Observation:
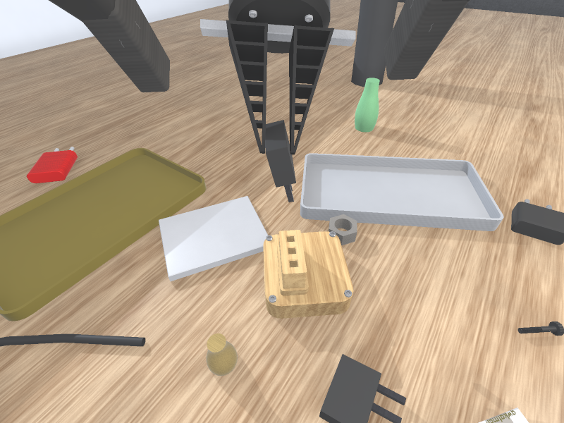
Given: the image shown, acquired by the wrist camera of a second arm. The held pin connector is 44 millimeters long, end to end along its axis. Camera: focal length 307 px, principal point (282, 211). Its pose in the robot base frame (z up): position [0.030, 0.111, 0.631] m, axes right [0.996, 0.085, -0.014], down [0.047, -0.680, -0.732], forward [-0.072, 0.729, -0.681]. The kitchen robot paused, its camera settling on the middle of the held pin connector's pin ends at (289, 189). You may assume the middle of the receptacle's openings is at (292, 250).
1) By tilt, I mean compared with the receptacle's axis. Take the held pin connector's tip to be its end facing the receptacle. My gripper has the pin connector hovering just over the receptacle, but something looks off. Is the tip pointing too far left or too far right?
Too far right.

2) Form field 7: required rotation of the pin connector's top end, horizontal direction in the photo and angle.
Right, 12°

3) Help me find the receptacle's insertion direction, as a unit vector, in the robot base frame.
[0.00, 0.00, -1.00]

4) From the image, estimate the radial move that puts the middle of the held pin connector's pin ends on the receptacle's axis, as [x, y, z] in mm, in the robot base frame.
[3.2, -21.4, 0.0]

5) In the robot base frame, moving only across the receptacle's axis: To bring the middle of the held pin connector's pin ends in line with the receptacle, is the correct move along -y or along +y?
-y

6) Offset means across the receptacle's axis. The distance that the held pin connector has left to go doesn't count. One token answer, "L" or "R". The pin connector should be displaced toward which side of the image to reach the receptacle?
R

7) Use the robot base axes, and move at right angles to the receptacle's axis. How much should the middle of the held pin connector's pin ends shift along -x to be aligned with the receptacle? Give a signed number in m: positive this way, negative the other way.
-0.003

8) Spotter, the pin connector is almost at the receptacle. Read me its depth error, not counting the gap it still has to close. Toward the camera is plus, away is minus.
-22 mm

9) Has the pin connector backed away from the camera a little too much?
Yes

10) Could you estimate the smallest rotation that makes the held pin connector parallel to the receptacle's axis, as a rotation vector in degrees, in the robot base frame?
[1, 12, 0]

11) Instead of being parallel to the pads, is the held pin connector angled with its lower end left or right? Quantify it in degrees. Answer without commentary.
17° right

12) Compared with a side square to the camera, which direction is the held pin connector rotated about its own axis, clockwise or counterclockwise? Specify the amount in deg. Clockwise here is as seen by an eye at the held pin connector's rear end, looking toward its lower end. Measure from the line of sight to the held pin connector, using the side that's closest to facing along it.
5° clockwise
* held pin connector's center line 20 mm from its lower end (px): (283, 166)
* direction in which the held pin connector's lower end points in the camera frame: [0.23, 0.74, 0.64]
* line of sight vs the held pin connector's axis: 54°
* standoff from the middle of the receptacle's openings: 0.040 m
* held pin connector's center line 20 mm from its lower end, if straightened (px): (290, 166)
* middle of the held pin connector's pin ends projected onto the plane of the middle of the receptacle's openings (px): (289, 229)
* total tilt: 12°
